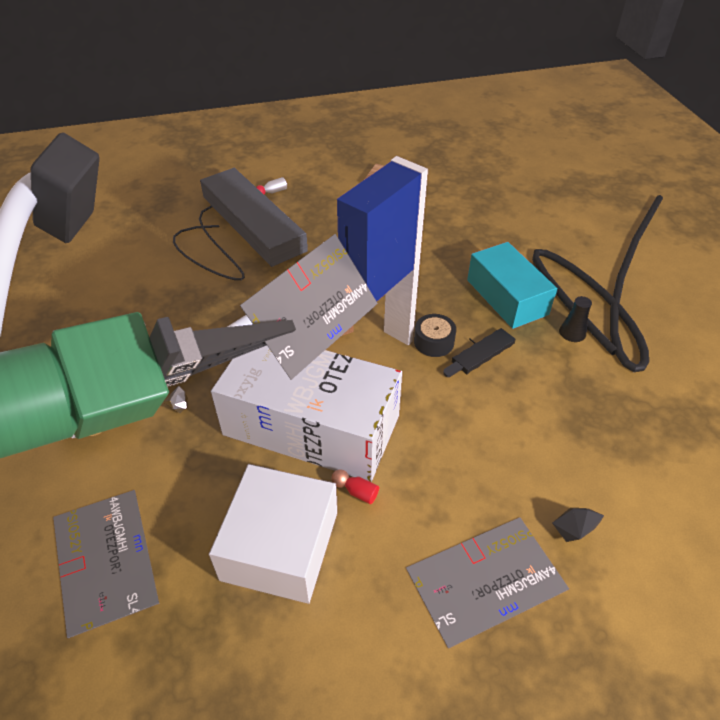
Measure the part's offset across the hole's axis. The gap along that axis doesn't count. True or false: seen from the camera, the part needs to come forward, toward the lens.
False
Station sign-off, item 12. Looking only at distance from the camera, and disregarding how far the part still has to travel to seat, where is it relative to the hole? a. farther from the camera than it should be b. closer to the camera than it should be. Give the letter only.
b
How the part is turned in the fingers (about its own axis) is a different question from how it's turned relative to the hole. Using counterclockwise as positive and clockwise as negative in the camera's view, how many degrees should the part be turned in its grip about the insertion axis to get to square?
+15.4°
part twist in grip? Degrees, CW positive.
+15.4°
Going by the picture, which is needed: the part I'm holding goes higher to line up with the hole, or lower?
higher
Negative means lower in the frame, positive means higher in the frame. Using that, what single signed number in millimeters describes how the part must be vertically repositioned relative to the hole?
+9 mm
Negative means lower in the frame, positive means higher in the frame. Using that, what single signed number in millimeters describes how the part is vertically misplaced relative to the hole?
-9 mm
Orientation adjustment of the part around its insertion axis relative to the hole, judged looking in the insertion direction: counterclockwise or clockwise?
clockwise
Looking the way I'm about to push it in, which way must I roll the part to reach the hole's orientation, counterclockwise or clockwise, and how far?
Clockwise, 40.9°.
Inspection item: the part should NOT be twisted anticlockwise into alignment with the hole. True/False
True
